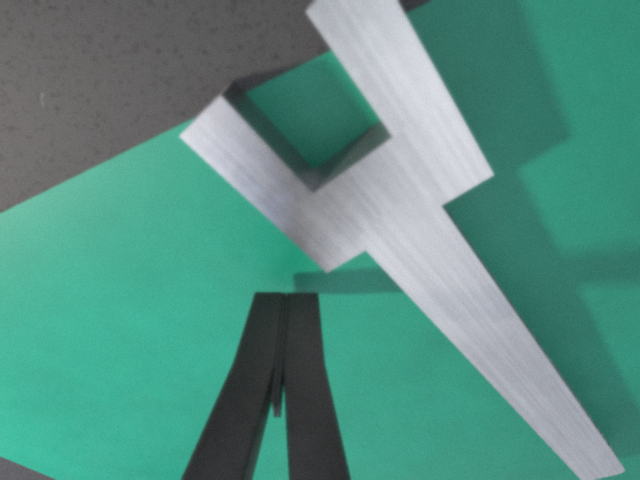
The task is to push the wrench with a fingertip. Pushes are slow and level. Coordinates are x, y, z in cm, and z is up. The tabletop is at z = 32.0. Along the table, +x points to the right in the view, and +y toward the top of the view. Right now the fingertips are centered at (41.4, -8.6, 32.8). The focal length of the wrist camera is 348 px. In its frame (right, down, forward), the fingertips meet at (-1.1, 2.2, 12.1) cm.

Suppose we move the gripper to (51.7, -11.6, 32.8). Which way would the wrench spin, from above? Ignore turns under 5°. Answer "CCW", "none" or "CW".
none

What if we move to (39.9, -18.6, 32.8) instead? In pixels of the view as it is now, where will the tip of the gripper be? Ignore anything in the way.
(269, 433)

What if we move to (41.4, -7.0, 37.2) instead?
(267, 404)
